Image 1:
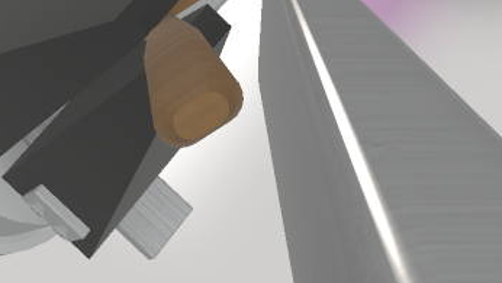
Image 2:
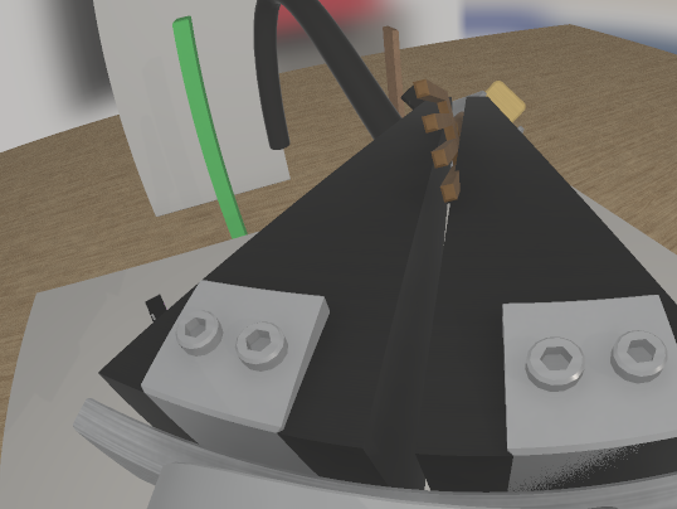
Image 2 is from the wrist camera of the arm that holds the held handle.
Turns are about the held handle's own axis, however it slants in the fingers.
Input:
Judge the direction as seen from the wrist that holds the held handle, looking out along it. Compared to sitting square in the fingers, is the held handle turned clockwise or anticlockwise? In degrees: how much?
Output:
14.1° anticlockwise
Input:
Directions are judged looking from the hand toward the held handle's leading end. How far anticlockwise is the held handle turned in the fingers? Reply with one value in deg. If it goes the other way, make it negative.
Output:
14.1
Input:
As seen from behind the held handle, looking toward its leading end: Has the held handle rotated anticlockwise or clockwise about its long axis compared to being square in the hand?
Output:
Anticlockwise
